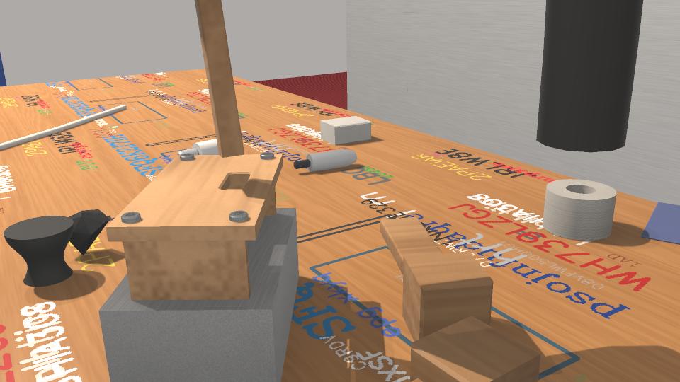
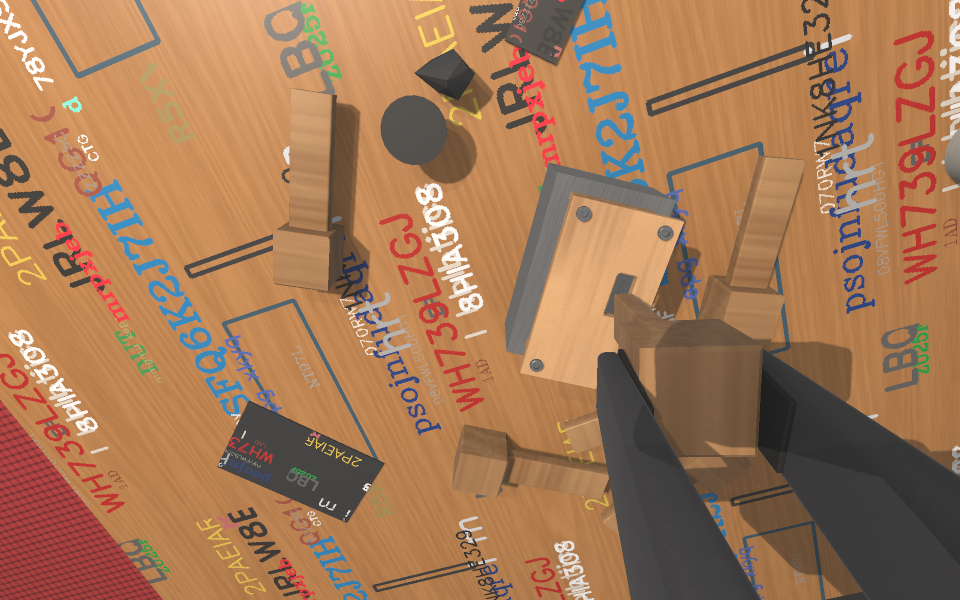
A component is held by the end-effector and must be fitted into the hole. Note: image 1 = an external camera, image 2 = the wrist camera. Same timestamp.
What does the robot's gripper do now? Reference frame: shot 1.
Tilt the component's back end 4° right and 11° towards the camera, pivoting on its leading end. Roll it 17° clockwise, as seen from its back end. Move the component 0.8 mm right and 3.9 mm away from the camera. Then slide it straight in.
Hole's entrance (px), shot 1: [235, 180]
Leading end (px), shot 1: [231, 154]
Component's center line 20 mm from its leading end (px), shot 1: [222, 95]
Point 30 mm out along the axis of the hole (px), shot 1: [229, 95]
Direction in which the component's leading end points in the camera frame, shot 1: [0.13, 0.98, 0.15]
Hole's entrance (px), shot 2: [620, 297]
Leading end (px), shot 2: [623, 317]
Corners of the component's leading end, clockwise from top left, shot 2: [613, 294], [633, 293], [633, 339], [614, 340]
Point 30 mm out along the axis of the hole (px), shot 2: [642, 329]
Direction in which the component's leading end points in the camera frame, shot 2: [0.09, -0.19, 0.98]
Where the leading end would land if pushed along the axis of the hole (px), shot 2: [617, 306]
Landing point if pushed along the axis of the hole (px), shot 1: [233, 183]
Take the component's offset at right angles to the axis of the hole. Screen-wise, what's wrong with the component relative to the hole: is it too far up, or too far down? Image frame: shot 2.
It's too far down on the screen.
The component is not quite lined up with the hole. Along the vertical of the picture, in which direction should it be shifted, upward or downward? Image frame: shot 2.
Upward
